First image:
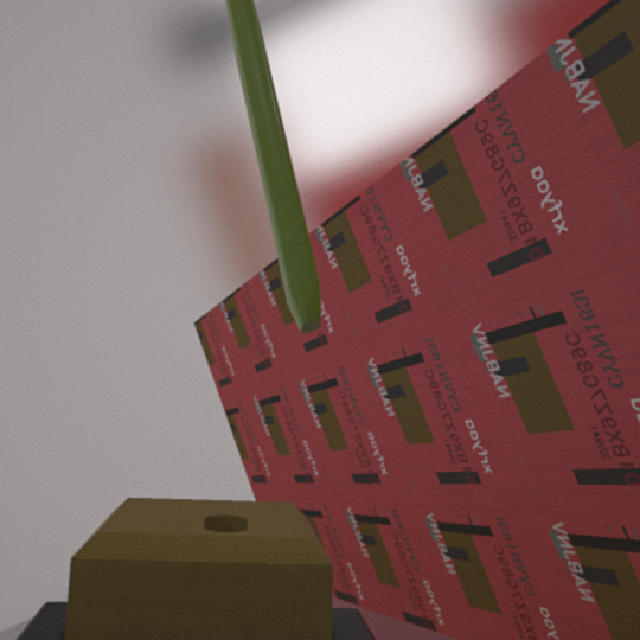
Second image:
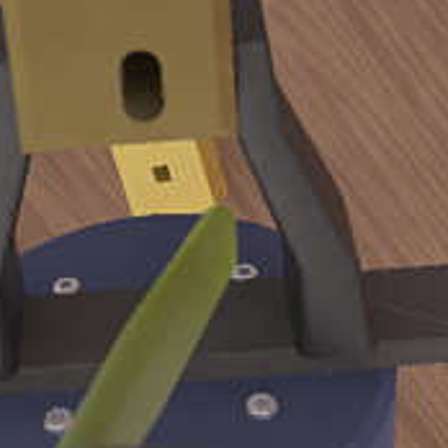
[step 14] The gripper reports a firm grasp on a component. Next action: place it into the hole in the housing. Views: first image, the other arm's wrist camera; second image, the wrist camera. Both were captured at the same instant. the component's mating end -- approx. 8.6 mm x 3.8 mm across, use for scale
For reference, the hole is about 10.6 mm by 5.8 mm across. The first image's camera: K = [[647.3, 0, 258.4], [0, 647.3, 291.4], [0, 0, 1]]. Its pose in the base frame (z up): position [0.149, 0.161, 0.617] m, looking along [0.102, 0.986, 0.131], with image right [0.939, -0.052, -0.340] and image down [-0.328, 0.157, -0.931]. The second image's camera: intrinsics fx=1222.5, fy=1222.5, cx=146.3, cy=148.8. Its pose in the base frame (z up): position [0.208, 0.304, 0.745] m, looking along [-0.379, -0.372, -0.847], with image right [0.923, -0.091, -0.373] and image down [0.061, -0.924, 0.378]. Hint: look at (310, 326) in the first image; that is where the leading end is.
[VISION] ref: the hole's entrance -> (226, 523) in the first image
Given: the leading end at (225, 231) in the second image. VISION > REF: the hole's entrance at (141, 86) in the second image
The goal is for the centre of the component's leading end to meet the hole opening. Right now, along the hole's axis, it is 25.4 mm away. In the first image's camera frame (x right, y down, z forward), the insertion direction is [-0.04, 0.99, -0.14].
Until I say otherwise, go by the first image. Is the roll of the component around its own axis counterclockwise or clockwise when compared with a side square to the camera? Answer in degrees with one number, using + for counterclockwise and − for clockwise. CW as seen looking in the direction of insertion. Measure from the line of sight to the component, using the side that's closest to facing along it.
9
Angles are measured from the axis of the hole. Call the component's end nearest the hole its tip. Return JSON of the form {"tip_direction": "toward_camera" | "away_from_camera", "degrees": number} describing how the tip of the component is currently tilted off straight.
{"tip_direction": "toward_camera", "degrees": 11}
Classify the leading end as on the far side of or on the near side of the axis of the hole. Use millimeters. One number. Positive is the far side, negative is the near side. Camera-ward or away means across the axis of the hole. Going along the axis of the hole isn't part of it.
-9
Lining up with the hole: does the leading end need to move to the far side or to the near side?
Far side
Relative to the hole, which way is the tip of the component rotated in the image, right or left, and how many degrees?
Right, 13 degrees
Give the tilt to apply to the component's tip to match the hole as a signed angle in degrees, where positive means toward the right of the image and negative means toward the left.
-13°
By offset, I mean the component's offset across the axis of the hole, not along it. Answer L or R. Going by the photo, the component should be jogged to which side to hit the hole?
L
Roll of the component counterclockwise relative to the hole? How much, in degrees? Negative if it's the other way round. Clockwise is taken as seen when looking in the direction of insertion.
-1
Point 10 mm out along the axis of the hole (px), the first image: (229, 445)
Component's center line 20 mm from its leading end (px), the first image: (279, 183)
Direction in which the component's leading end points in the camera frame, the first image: [0.18, 0.93, -0.32]
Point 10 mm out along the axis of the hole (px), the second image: (141, 113)
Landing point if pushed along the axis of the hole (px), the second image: (214, 148)
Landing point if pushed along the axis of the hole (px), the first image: (305, 543)
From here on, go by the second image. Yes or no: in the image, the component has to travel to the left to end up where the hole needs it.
Yes
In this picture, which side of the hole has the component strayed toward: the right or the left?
It has strayed toward the right.
